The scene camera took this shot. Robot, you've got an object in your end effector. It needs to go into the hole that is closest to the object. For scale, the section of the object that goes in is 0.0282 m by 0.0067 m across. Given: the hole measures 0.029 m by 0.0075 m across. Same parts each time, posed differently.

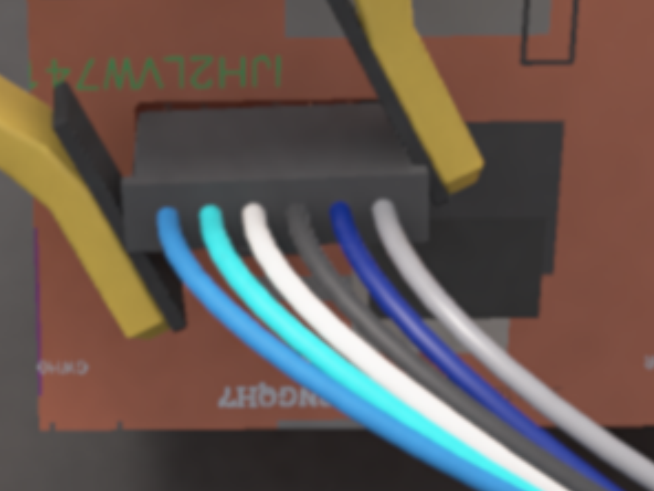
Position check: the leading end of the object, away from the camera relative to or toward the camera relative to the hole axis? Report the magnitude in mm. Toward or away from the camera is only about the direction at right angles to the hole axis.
toward, 2.4 mm

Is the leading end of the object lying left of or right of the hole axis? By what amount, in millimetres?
right, 0.6 mm

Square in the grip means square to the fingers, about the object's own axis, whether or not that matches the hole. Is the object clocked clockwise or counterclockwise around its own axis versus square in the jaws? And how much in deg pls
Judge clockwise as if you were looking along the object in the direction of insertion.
clockwise, 25°

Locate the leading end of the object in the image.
(269, 135)

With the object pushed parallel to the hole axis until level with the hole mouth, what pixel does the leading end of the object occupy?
(264, 110)

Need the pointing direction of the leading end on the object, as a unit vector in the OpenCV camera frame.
[0.07, -0.35, 0.93]

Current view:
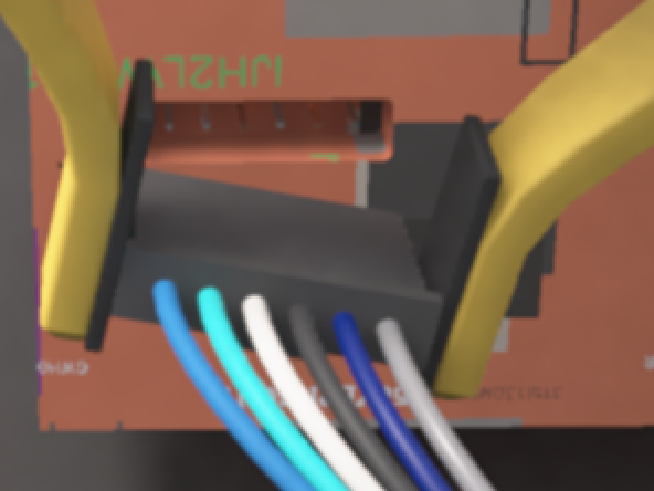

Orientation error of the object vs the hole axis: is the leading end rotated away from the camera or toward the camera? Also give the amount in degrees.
0°

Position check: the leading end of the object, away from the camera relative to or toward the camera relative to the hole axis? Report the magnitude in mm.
away, 0.9 mm

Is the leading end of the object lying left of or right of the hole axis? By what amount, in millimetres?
left, 2.1 mm

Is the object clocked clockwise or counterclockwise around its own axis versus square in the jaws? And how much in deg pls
0°

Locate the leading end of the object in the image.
(260, 218)

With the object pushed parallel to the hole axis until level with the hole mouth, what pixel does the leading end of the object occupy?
(246, 141)

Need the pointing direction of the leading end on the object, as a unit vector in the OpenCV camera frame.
[0.02, -0.34, 0.94]

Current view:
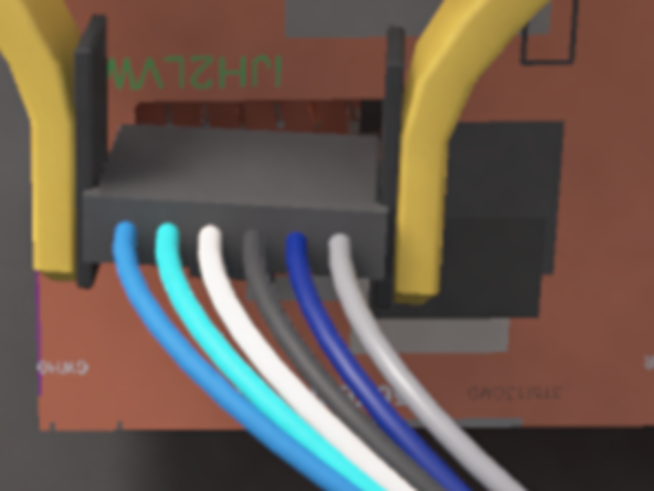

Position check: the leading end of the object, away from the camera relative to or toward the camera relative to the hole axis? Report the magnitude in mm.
toward, 0.6 mm

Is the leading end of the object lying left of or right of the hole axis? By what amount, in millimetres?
left, 2.2 mm

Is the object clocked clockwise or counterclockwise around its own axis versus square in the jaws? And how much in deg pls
0°

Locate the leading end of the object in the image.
(247, 157)

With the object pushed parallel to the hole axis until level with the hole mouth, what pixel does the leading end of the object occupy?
(242, 129)

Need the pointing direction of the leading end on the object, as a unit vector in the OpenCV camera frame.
[0.16, -0.35, 0.92]

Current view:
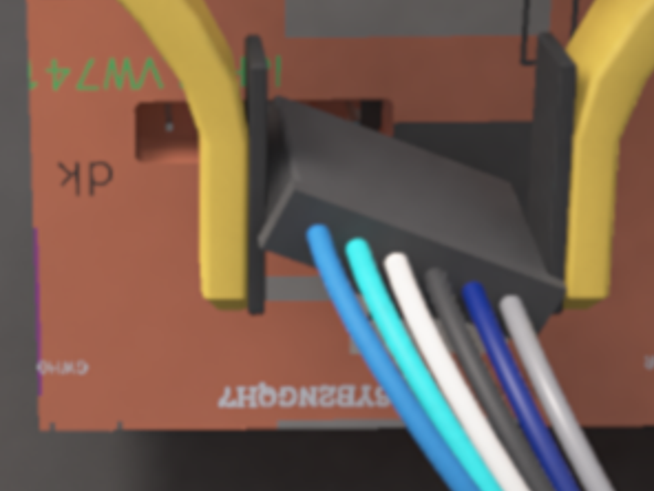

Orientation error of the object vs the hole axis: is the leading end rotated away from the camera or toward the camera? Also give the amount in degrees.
toward, 8°

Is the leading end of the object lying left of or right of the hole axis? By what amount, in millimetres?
right, 11.3 mm

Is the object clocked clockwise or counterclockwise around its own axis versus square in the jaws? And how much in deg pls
clockwise, 25°

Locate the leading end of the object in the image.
(380, 163)

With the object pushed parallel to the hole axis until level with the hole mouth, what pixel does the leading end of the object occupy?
(366, 122)

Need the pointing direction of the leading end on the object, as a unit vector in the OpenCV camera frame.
[-0.02, -0.46, 0.89]

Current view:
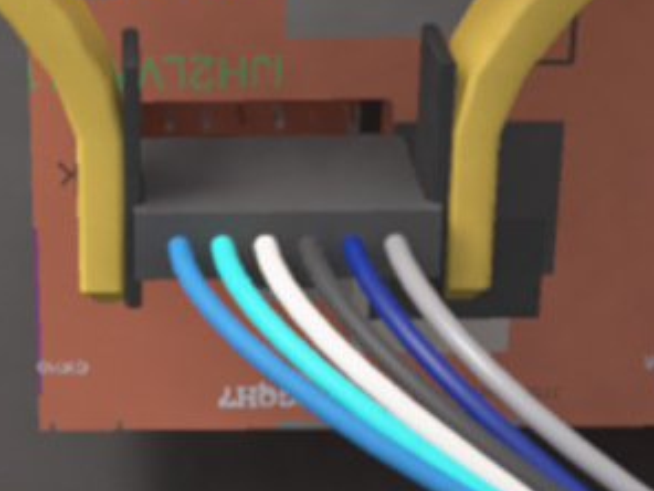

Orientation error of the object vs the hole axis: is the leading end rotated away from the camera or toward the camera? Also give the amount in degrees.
0°

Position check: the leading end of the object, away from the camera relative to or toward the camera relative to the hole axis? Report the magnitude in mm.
0.0 mm

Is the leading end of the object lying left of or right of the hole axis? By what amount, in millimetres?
0.0 mm

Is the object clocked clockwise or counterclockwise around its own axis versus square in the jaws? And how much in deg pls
0°

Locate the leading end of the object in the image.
(270, 164)

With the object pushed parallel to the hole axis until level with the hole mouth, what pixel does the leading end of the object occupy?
(263, 130)

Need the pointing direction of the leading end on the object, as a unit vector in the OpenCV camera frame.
[0.02, -0.34, 0.94]

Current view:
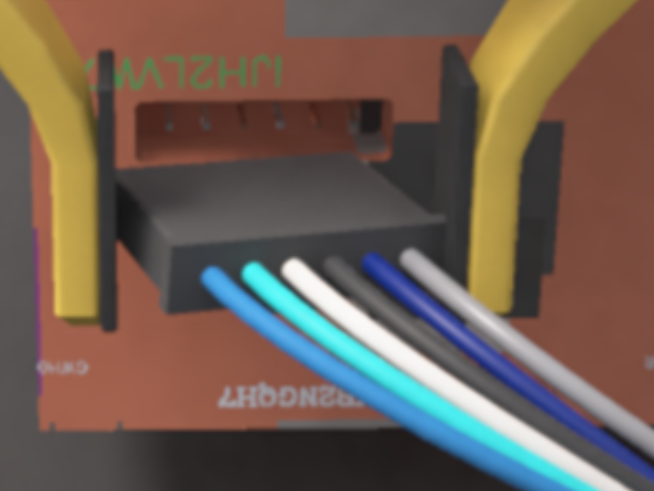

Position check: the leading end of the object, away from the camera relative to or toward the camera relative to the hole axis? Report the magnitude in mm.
away, 0.6 mm

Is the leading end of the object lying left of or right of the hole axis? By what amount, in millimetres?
left, 4.6 mm

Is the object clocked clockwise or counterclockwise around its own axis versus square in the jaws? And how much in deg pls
clockwise, 4°

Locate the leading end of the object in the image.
(230, 188)

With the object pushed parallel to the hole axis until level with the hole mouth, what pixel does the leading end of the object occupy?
(223, 143)

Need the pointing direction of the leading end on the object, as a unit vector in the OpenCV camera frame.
[-0.31, -0.32, 0.89]

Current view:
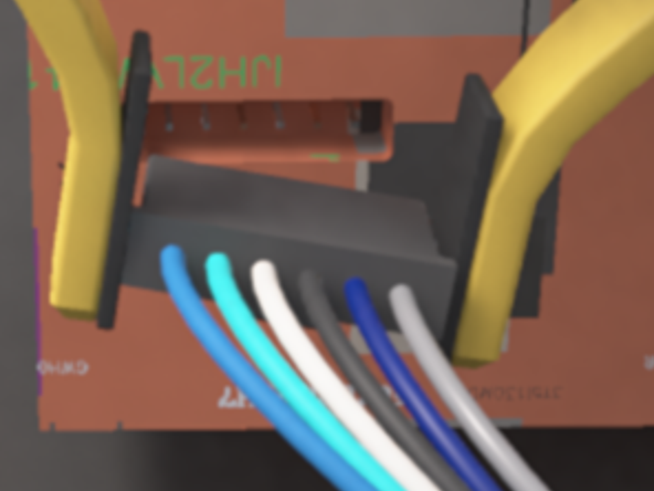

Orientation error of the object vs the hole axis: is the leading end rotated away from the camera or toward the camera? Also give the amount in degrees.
away, 7°

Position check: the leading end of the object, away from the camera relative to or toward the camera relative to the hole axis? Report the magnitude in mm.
toward, 0.3 mm

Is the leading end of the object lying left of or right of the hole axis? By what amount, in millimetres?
right, 0.1 mm

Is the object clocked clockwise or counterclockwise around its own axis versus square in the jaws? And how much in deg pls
clockwise, 1°

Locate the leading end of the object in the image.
(280, 207)

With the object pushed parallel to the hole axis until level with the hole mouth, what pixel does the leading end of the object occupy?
(264, 128)

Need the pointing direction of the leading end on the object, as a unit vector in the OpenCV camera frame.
[0.08, -0.24, 0.97]

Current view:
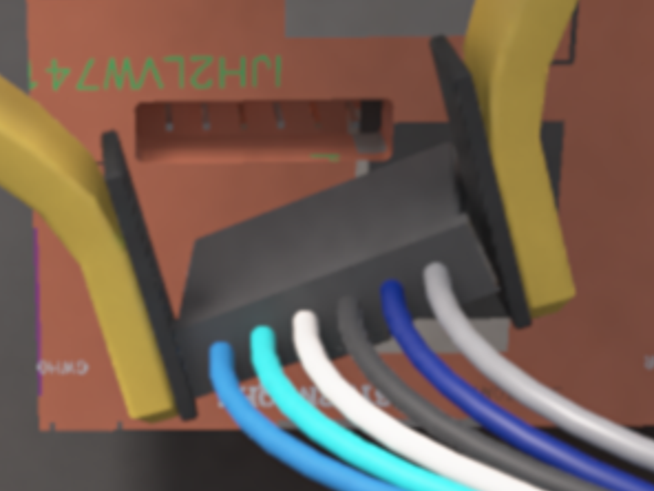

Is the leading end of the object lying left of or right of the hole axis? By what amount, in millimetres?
right, 4.9 mm

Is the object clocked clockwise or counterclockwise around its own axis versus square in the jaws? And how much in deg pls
counterclockwise, 10°

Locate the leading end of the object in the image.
(332, 218)

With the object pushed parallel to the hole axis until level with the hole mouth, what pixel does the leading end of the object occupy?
(308, 130)

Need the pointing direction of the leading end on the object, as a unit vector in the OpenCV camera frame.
[0.15, -0.35, 0.92]
